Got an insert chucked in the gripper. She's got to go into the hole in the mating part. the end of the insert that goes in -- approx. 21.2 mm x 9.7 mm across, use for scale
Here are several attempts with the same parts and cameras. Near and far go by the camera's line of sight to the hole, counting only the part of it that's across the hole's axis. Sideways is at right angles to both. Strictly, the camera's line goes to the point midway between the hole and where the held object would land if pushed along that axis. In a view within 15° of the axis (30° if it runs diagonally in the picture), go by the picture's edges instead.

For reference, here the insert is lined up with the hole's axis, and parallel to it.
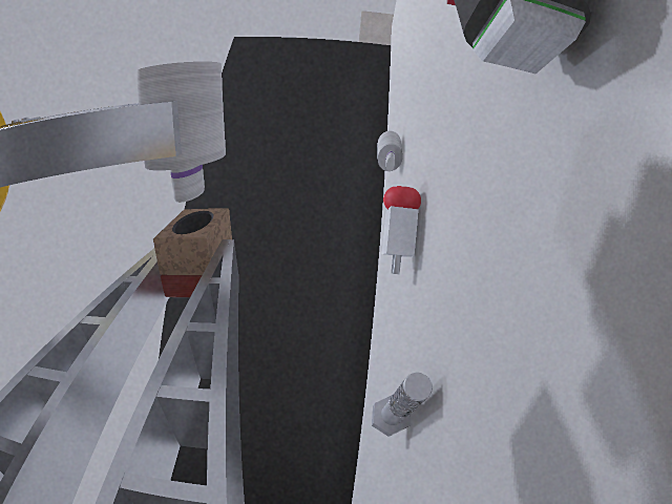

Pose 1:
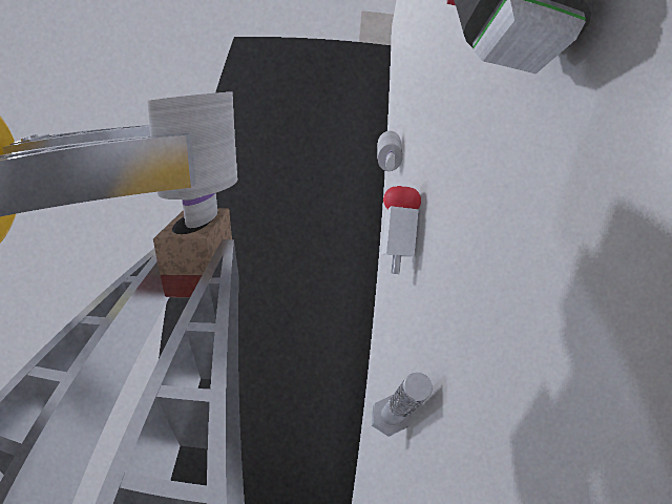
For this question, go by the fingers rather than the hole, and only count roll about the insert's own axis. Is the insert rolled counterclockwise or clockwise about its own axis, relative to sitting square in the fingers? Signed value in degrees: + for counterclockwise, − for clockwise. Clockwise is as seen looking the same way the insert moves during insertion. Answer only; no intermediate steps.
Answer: -8

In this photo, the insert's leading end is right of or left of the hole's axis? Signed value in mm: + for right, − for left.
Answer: 3.5

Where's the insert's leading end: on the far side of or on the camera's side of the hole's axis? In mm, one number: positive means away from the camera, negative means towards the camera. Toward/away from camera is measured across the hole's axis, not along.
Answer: 1.6
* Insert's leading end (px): (202, 218)

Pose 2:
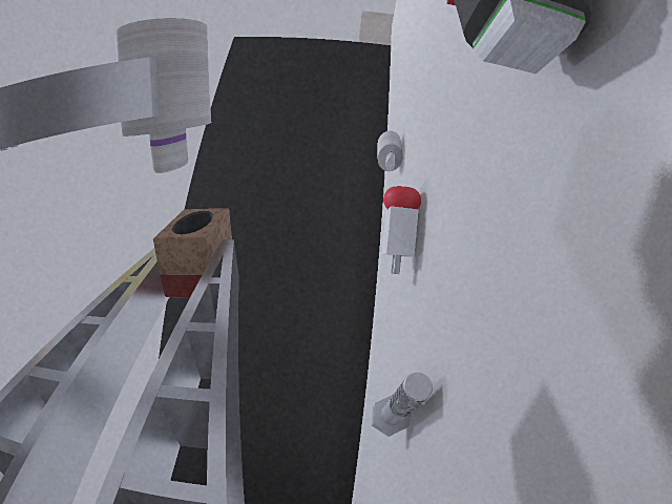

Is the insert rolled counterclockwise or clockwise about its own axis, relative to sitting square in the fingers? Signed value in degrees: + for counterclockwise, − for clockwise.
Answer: 0

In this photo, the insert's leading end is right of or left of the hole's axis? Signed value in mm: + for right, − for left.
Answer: -5.3

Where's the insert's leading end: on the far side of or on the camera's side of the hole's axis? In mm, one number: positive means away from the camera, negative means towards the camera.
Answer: -8.8
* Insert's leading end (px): (171, 166)

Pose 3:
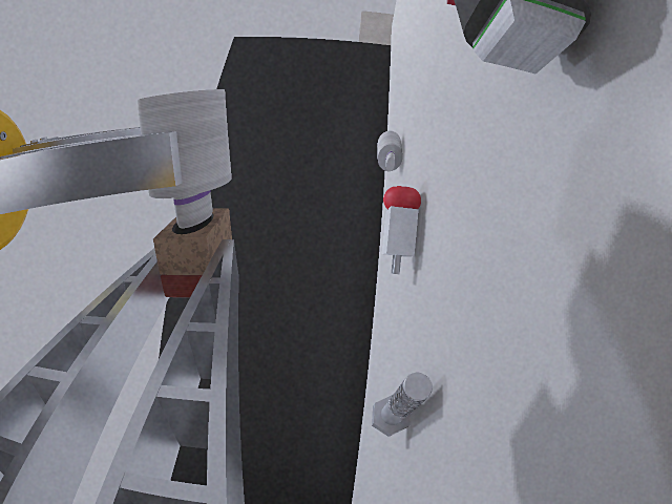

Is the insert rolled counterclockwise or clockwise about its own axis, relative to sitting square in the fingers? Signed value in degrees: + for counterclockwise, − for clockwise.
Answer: -7

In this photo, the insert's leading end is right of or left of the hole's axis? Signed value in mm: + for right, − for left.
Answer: 1.1
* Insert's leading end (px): (196, 219)
